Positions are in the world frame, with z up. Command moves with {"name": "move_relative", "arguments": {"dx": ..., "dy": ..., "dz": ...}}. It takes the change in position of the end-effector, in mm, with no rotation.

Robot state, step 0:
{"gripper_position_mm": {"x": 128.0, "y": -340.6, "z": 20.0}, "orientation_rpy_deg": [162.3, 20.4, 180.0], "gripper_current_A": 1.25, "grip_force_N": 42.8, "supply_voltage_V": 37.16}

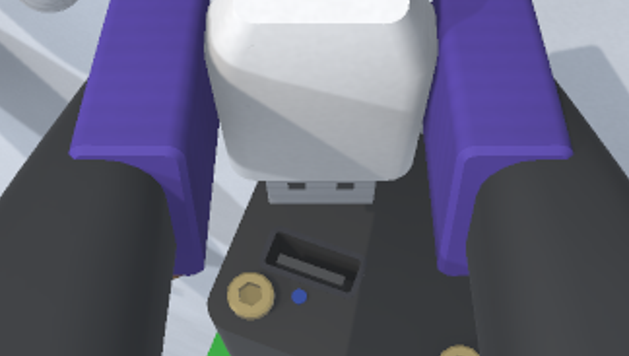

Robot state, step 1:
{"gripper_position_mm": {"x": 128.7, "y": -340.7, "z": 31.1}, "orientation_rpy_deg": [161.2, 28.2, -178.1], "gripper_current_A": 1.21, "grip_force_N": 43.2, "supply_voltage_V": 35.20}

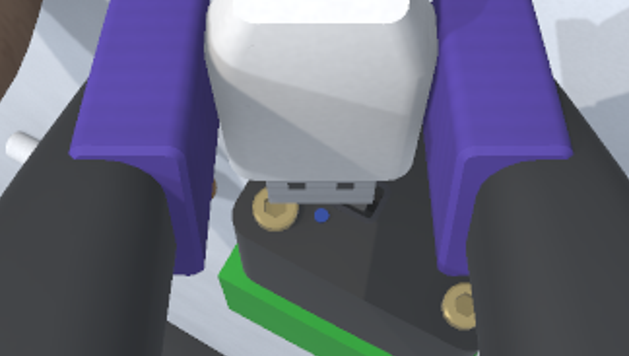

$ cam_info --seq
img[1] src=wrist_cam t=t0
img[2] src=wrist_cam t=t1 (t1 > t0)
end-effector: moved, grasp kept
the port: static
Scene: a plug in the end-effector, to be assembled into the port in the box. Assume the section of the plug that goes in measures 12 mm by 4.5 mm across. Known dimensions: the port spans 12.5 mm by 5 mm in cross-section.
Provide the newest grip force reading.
43.2 N
